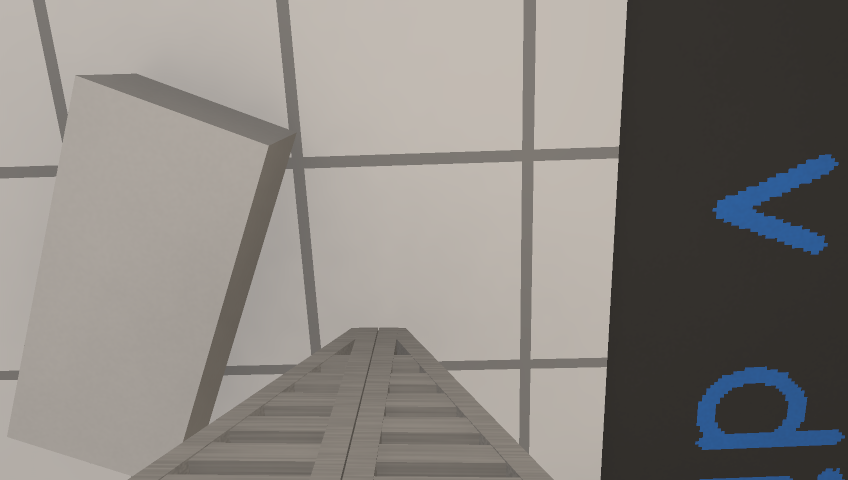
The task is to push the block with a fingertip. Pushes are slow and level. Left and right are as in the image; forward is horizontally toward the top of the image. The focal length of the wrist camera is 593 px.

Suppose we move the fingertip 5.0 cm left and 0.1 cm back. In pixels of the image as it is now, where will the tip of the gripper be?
(93, 370)

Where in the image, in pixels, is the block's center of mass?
(153, 283)

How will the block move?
It slides, and turns clockwise by about 45° (seen from above).
